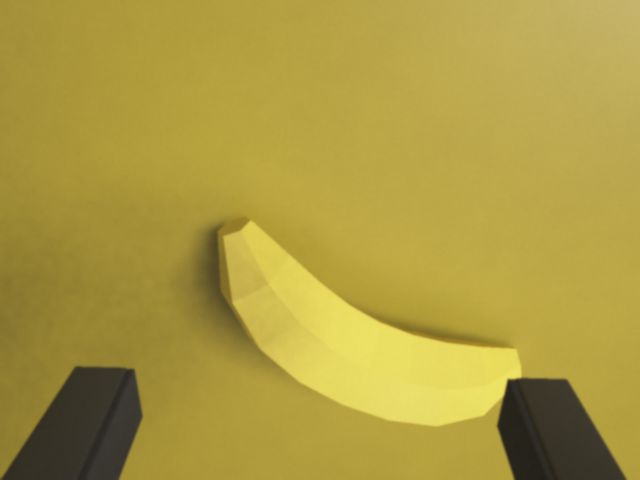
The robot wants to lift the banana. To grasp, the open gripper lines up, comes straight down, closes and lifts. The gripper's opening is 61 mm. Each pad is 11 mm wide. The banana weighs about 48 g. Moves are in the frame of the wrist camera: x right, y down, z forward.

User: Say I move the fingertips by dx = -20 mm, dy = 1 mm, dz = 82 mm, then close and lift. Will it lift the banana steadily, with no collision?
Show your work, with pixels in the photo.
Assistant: Open fingertips: [155, 328] and [353, 333]
Their height above the table: 13 mm
Way in: a finger hits the banana at [358, 376].
Answer: No
